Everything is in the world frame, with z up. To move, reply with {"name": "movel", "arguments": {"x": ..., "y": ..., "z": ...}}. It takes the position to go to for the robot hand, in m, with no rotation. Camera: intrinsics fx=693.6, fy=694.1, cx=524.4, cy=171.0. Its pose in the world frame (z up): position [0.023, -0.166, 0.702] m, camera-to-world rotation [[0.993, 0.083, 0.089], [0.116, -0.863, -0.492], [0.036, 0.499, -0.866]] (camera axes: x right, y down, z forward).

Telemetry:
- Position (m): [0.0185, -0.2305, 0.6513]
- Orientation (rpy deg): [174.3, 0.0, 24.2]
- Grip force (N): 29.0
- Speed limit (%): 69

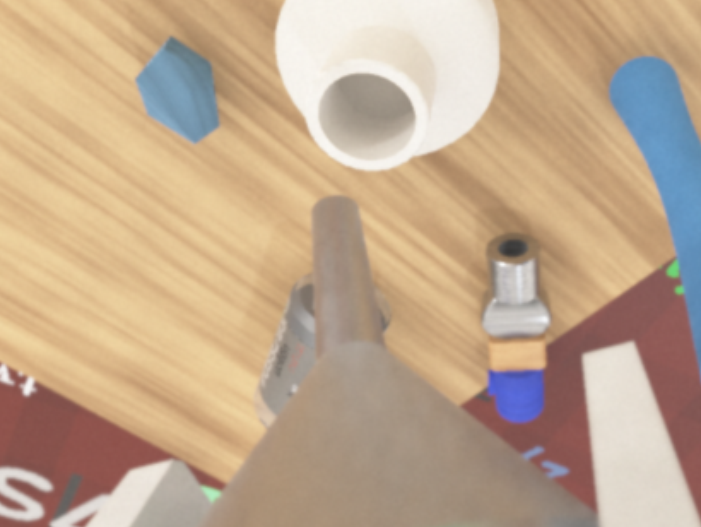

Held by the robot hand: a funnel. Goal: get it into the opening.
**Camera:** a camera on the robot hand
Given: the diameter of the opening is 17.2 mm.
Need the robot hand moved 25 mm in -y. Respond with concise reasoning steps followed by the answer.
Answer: Now at [0.0185, -0.2305, 0.6513]
Move by [0.0000, -0.0250, 0.0000]
x: 0.0185 + 0.0000 = 0.0185
y: -0.2305 - 0.0250 = -0.2555
z: 0.6513 + 0.0000 = 0.6513
Answer: {"name": "movel", "arguments": {"x": 0.0185, "y": -0.2555, "z": 0.6513}}
